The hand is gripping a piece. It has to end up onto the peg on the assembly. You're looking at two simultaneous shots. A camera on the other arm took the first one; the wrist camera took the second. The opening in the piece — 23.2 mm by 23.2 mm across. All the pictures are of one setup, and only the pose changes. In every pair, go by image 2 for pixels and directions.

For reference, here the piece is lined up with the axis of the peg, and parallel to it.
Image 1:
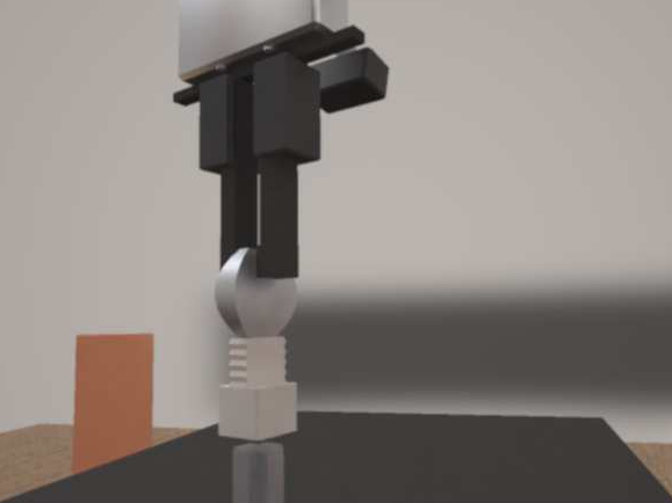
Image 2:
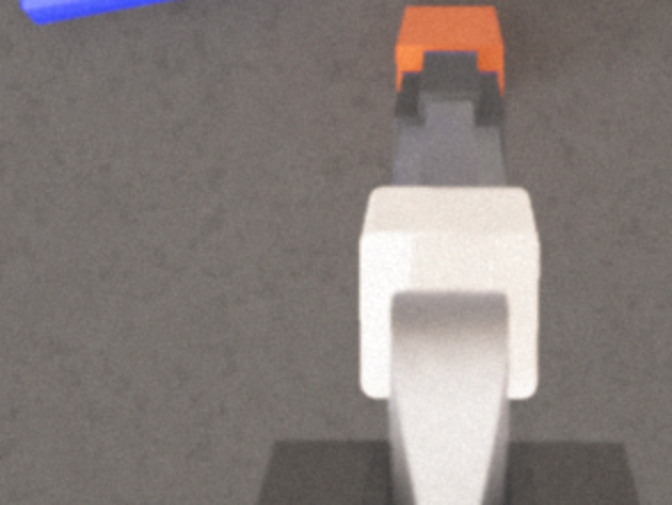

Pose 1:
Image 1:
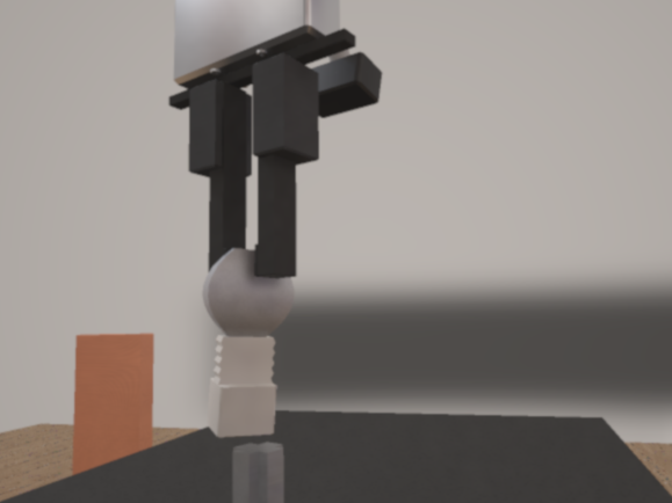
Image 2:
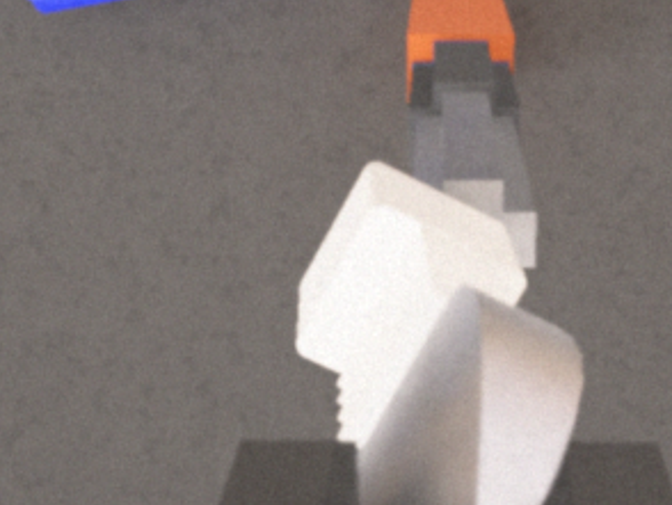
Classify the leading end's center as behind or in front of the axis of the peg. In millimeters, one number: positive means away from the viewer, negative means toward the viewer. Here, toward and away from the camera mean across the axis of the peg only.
0.3
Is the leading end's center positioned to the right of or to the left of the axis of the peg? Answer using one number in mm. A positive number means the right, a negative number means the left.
-12.5
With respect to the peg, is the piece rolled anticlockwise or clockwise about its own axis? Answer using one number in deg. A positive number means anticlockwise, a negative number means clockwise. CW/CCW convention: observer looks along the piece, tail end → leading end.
-29.0
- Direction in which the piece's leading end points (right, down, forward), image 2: [-0.09, -0.23, 0.97]

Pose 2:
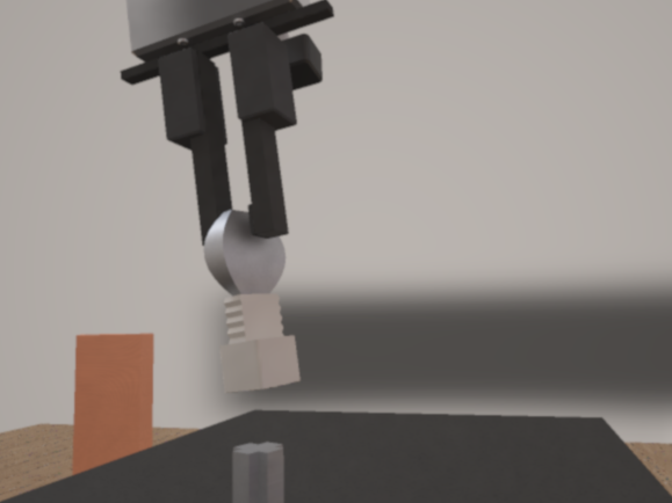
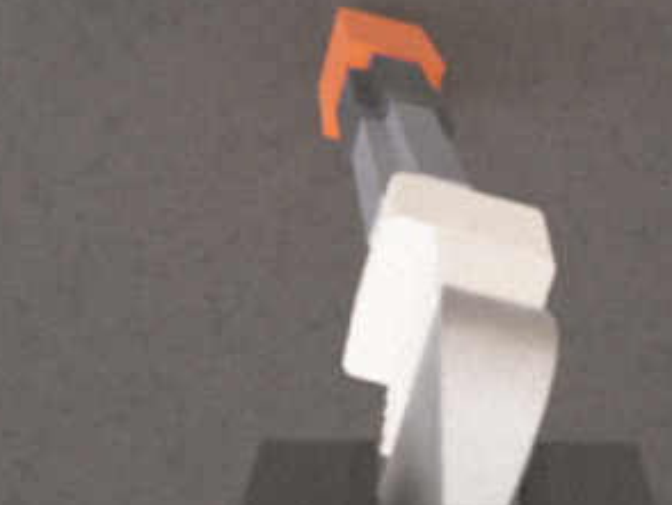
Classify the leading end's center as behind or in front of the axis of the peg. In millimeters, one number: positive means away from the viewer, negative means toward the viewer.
-4.4
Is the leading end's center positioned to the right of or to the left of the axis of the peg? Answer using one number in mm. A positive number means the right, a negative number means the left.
1.5
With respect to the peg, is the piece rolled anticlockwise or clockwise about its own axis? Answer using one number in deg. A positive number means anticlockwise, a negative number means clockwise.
-0.2
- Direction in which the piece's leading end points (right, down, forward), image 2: [0.01, -0.22, 0.98]

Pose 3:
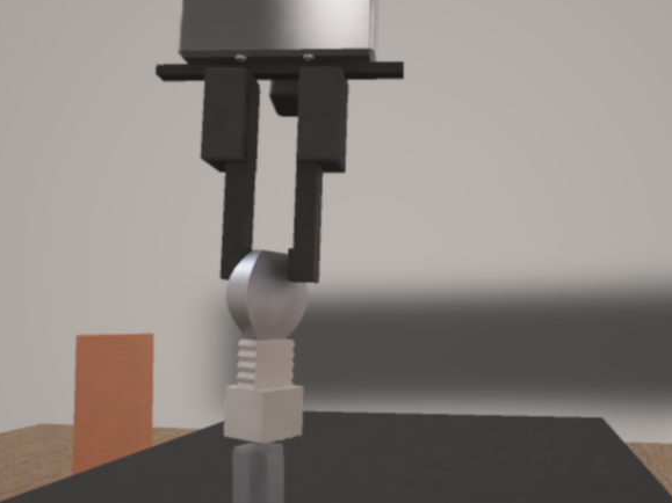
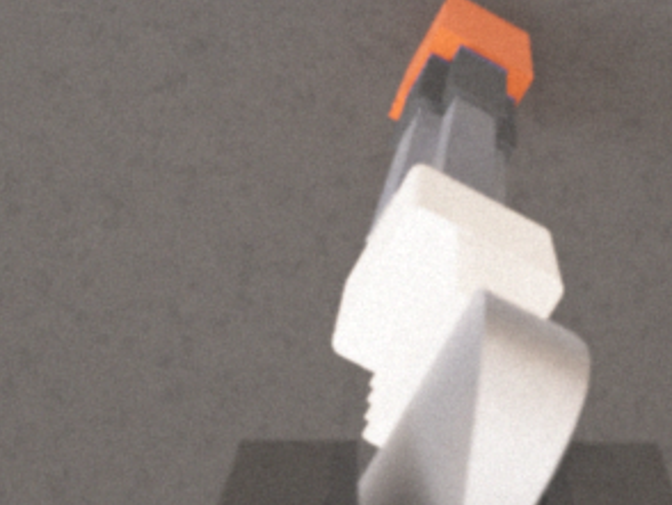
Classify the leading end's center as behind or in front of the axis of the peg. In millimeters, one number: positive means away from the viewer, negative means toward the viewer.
0.0
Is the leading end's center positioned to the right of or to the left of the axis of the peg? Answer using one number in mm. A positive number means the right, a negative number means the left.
2.6
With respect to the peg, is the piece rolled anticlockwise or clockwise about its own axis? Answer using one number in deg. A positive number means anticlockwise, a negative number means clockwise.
0.3
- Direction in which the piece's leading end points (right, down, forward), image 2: [0.01, -0.22, 0.98]

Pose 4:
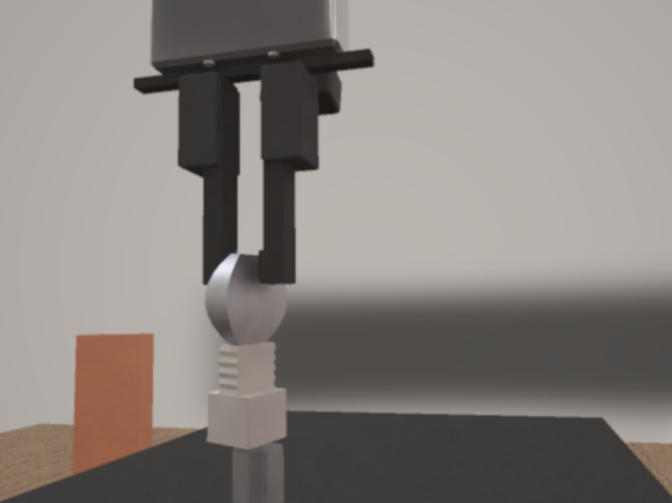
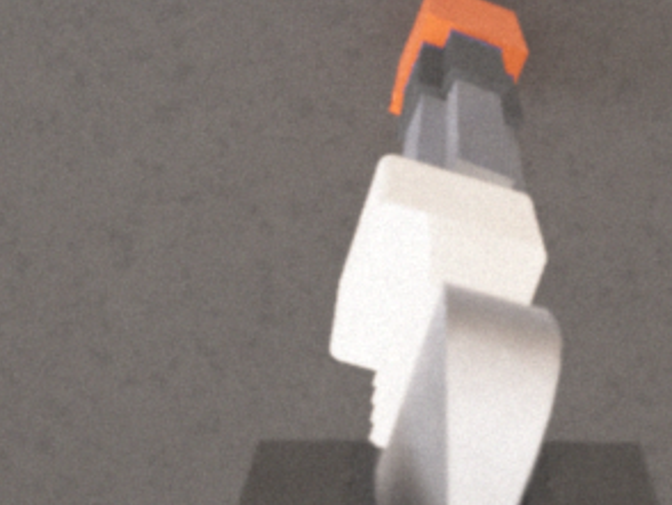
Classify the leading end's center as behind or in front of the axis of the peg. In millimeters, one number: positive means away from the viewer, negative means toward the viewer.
1.8
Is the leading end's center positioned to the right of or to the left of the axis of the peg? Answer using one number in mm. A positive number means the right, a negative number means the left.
-4.9
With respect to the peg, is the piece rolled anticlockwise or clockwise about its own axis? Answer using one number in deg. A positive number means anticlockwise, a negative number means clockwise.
3.6
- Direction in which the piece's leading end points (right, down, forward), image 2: [-0.02, -0.26, 0.96]
